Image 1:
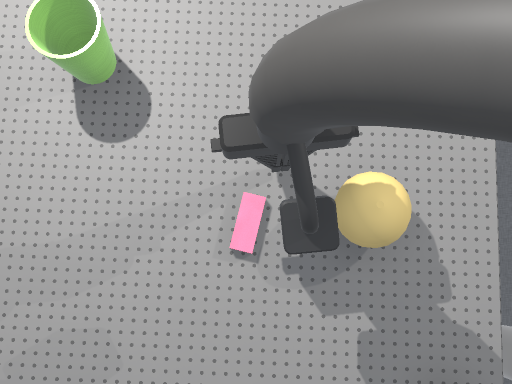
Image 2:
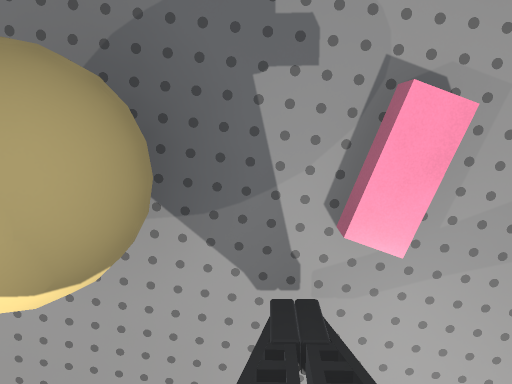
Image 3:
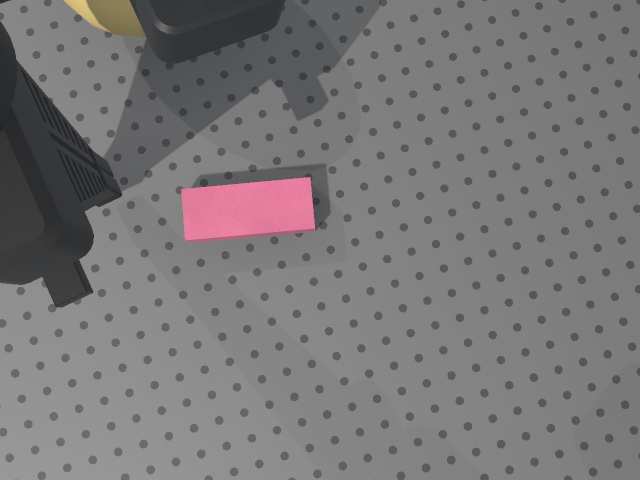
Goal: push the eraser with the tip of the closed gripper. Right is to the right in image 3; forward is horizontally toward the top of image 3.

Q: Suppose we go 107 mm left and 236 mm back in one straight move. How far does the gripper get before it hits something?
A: About 190 mm
